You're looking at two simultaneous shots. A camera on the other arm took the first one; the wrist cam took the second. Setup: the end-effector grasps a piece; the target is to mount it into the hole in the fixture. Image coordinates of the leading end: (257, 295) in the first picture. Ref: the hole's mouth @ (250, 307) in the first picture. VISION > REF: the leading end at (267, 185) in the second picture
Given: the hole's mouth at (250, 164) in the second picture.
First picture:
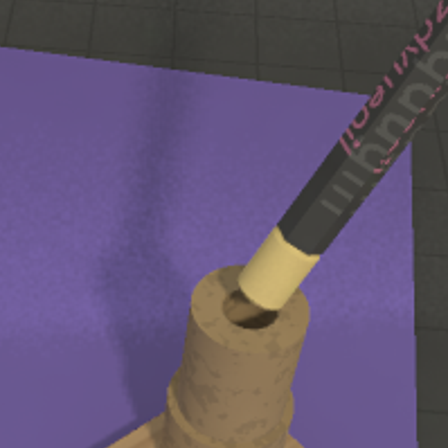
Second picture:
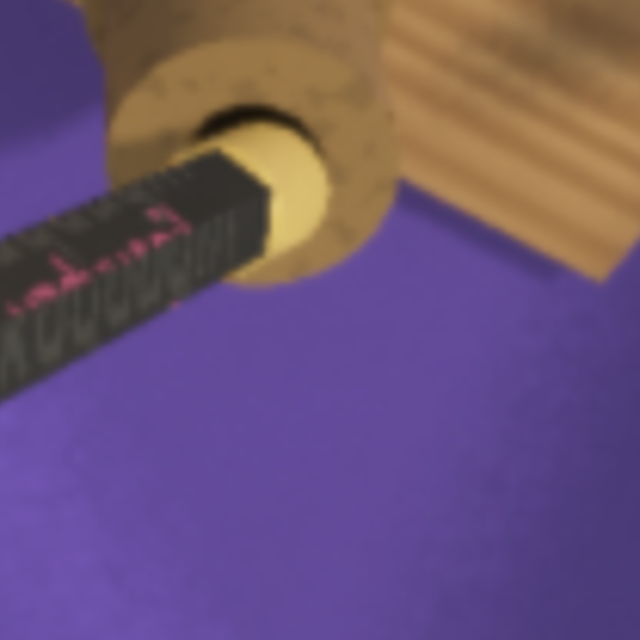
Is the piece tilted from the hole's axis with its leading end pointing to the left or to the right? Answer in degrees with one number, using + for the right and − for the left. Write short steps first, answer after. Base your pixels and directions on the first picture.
Leading end at (257, 295)
50 mm back along its center line: (426, 71)
If it were straight, that would be at (306, 71)
The difference has a component of 122.6 px to the right
At about 6.44 px/mm, that's 122.6 / 6.44 = 19.0 mm
Its rear end leans asin(19.0 / 50) = 22° that way, so its leading end points to the left
Answer: -22
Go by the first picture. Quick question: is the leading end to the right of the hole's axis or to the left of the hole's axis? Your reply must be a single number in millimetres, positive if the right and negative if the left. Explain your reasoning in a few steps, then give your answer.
Leading end at (257, 295), hole at (250, 307)
Gap along the axis ≈ 4.9 mm
Pushed straight in, it lands at (253, 312)
Its miss has a component of 4.4 px to the right
Scale that way ≈ 5.27 px/mm
Offset = 4.4 / 5.27 = 0.8 mm
Answer: 0.8
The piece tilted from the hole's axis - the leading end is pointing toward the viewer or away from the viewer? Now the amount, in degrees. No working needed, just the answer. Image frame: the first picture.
toward, 18°
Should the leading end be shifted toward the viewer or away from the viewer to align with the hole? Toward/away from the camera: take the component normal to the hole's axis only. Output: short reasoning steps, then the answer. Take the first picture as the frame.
The first picture: leading end at (257, 295), hole at (250, 307)
The second picture: leading end at (267, 185), hole at (250, 164)
Let g be the gap along the axis, d the offset away from the first picture's camera, and s the offset to the right in the first picture
s ≈ 0.8 mm
In the first picture it looks 2.5 mm out along the axis: 0.69 g + 0.73 d = 2.5
In the second picture it looks 1.2 mm across the axis (right is positive): -1.0 d - 0.03 s = 1.2
Solving: g = 4.9 mm, d = -1.2 mm
Answer: away
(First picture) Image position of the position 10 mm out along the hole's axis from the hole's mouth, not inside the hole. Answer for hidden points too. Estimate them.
(258, 270)
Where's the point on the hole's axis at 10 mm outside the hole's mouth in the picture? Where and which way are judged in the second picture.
(256, 230)
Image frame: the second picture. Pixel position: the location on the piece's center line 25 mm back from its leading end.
(164, 236)
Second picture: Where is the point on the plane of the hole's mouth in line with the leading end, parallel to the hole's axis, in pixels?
(264, 154)
